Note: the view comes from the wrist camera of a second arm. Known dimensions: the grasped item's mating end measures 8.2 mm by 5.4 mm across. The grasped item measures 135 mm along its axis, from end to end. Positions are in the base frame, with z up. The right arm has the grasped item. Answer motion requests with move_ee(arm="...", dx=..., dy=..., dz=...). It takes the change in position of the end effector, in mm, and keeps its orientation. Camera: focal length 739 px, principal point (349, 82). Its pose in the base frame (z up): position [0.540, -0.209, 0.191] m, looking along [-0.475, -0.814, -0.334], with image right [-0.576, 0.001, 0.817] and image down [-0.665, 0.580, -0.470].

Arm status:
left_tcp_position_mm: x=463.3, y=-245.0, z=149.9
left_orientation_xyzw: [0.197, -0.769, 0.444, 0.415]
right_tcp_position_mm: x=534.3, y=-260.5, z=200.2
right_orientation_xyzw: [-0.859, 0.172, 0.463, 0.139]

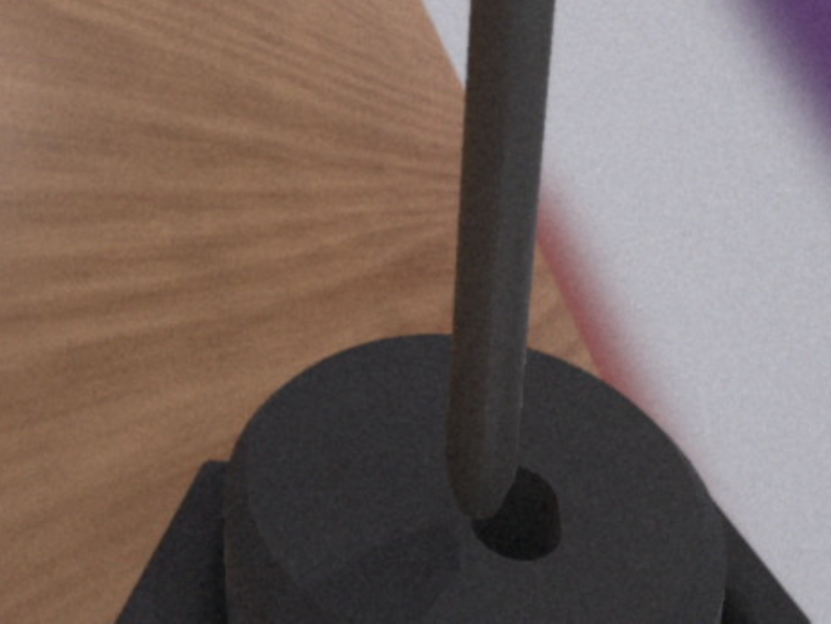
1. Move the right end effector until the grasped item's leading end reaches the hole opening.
move_ee(arm="right", dx=-4.7, dy=-0.4, dz=0.9)
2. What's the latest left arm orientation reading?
[0.197, -0.769, 0.444, 0.415]
